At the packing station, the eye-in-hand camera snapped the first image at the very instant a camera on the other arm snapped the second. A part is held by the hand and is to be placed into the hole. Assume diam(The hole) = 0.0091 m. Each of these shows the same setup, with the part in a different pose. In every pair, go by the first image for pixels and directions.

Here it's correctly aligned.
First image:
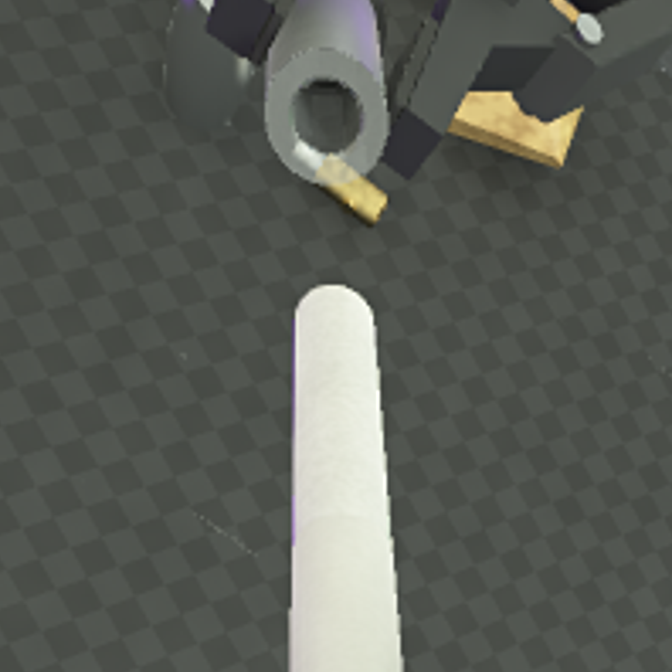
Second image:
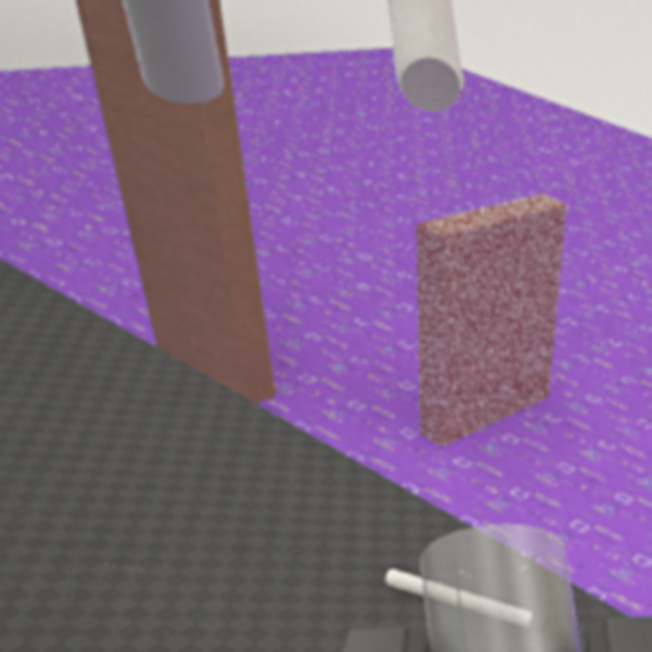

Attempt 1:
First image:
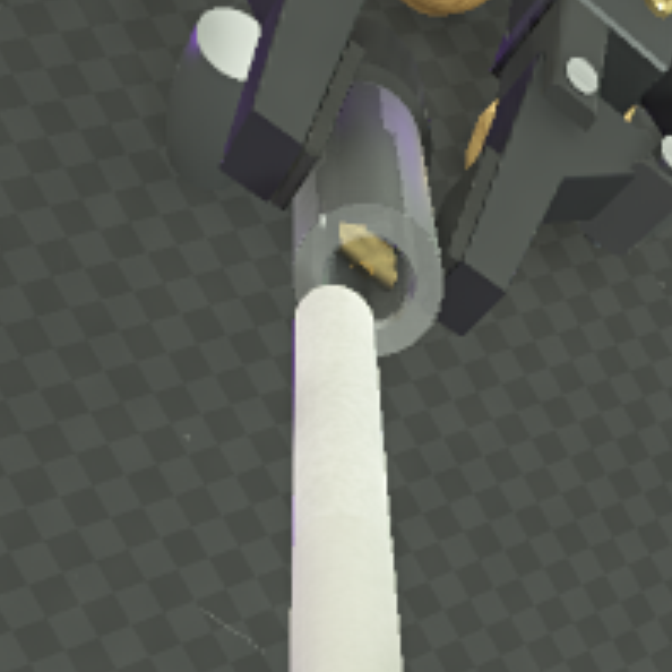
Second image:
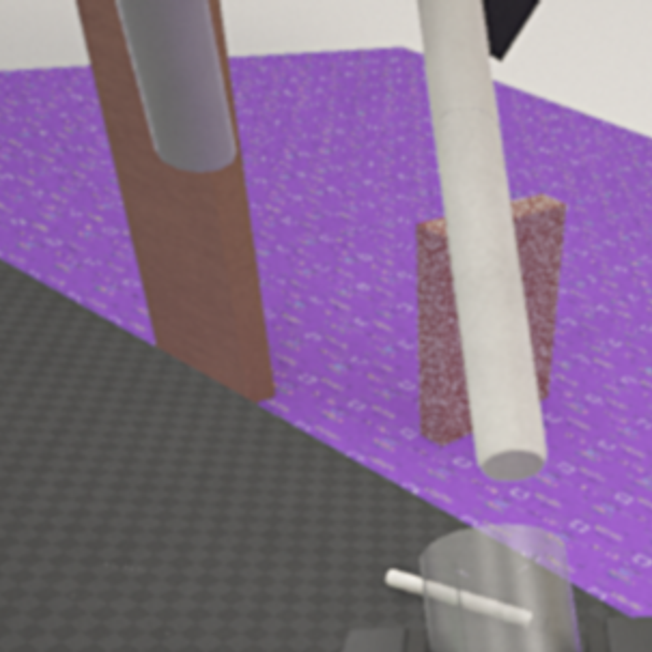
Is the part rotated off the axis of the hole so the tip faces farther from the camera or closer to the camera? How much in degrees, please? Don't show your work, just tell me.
0°
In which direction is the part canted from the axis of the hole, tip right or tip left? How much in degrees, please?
0°
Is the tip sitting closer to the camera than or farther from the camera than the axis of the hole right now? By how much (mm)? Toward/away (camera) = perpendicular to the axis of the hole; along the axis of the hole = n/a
Closer, 0.8 mm
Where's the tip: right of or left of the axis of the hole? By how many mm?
Left, 3.9 mm
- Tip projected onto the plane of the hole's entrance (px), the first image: [332, 275]
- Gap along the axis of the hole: 11.7 mm

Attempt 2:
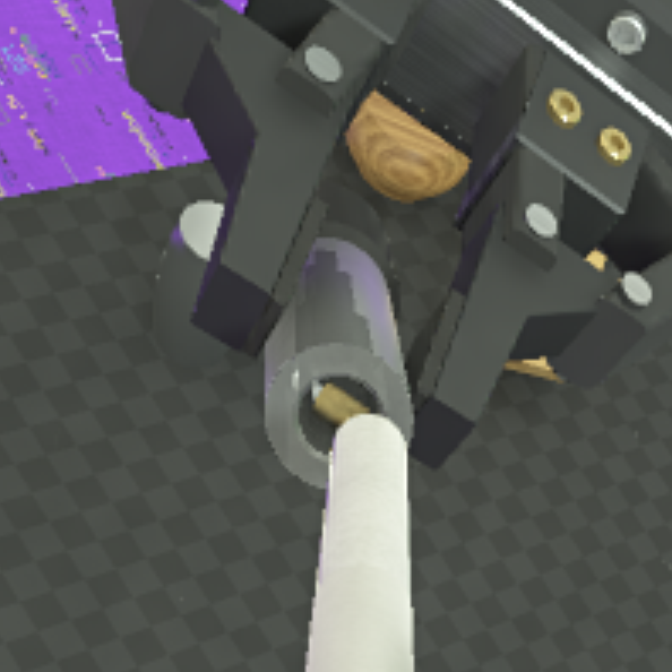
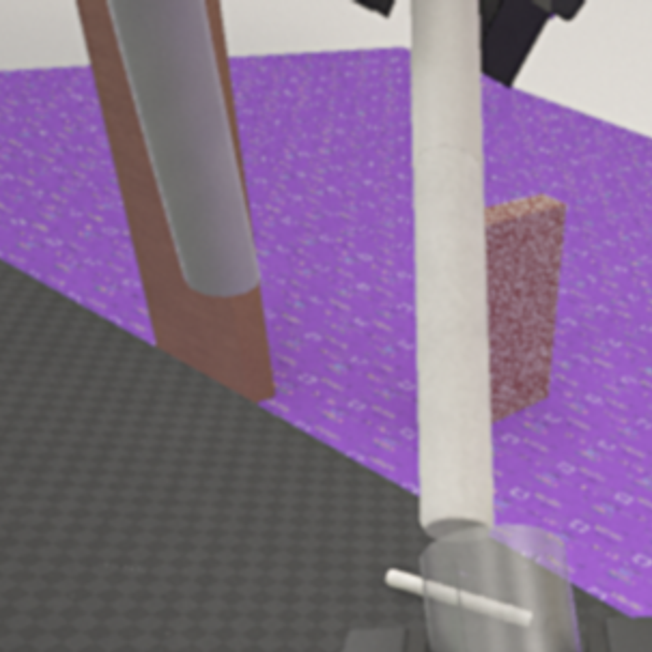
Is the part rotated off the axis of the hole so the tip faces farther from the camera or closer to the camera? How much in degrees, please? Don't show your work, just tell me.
Farther, 5°
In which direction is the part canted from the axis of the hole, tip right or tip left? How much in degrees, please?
Right, 3°
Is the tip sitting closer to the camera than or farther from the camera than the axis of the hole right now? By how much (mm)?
Farther, 2.2 mm
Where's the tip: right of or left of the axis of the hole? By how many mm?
Right, 2.9 mm
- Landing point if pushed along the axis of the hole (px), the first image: [367, 436]
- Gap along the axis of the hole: 3.7 mm

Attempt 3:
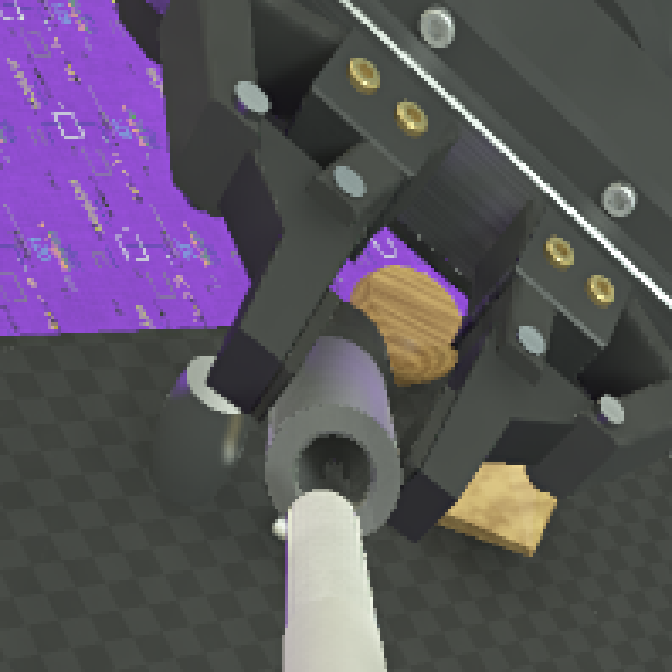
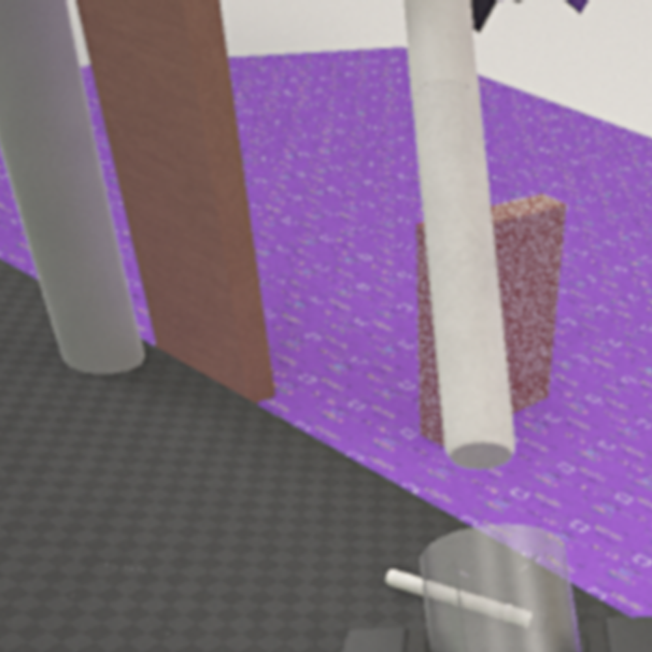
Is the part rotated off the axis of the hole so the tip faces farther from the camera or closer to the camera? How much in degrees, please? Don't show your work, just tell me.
Farther, 4°
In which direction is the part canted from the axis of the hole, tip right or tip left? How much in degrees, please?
Left, 1°
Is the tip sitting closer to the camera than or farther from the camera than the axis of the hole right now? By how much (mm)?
Farther, 1.9 mm
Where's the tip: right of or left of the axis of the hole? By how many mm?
Left, 1.5 mm
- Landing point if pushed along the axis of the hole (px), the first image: [321, 490]
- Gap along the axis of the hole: 13.9 mm
